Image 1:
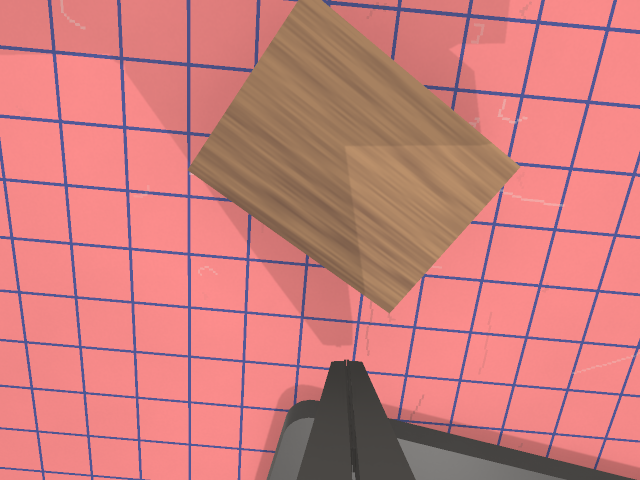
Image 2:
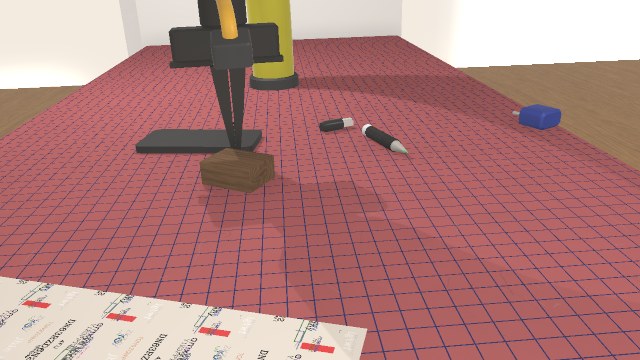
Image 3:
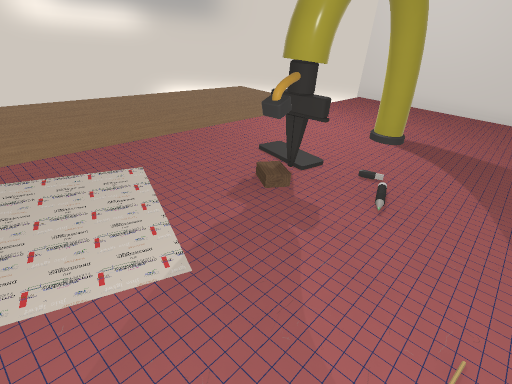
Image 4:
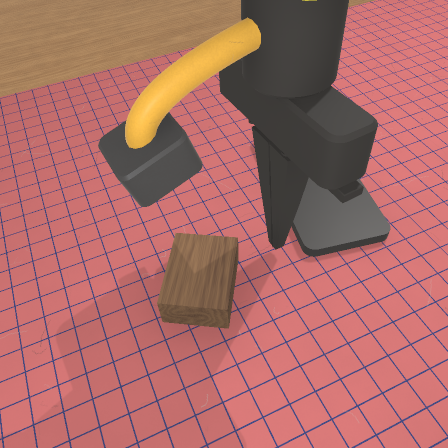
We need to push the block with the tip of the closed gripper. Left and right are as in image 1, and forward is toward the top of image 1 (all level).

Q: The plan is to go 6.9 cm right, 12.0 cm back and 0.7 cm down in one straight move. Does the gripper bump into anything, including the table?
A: Yes
